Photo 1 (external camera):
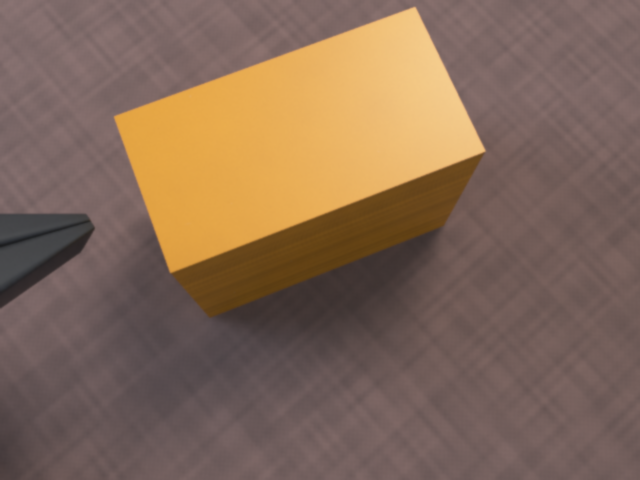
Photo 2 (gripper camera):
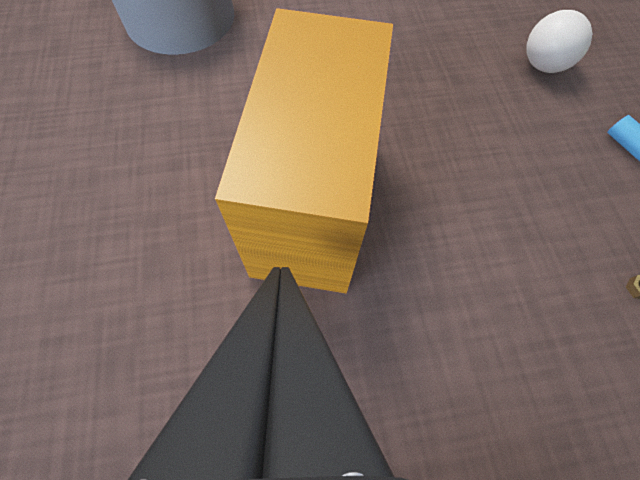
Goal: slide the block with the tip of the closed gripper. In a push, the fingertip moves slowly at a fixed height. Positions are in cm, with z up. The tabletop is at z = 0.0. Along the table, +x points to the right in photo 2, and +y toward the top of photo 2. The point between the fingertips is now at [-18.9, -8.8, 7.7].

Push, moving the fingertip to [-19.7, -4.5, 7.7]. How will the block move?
It slides, and turns clockwise by about 10° (seen from above).

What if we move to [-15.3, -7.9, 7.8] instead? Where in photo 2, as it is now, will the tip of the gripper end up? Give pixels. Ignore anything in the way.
[372, 262]

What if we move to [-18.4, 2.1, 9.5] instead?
[301, 50]

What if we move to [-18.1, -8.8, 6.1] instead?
[302, 295]

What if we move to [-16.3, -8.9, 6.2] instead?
[345, 298]
